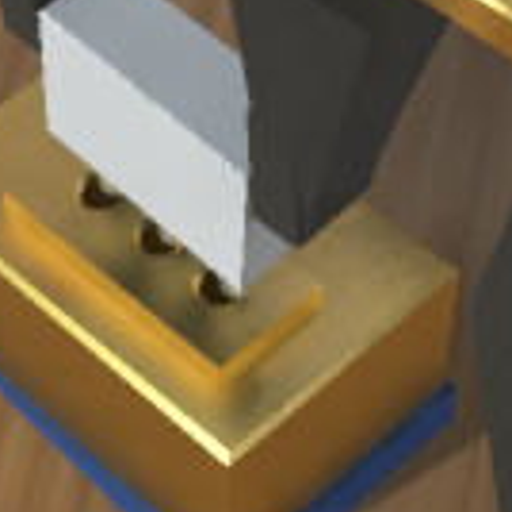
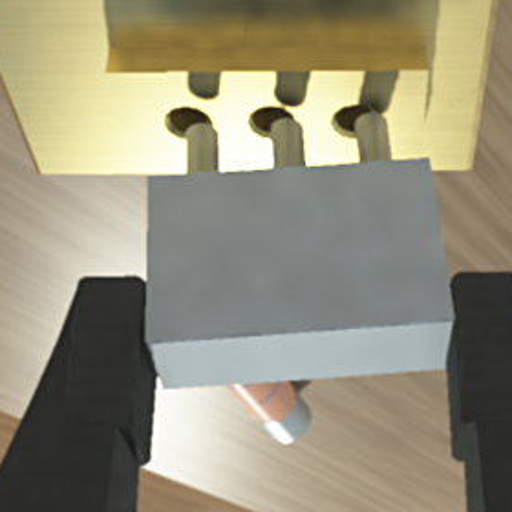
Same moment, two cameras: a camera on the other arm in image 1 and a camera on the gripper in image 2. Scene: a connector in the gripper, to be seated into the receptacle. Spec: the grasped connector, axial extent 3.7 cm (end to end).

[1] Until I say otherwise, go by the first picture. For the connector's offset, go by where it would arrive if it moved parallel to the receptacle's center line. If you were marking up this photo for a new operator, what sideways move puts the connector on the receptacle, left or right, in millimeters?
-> Left, 2.4 mm
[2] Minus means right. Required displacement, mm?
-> 2.4 mm
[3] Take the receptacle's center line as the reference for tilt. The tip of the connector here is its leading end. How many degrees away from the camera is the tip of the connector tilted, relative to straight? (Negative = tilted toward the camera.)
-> 4°
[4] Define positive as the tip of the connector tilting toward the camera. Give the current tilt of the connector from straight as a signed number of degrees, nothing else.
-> -4
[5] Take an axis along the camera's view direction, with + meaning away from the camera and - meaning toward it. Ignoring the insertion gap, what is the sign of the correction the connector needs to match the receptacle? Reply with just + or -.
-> +
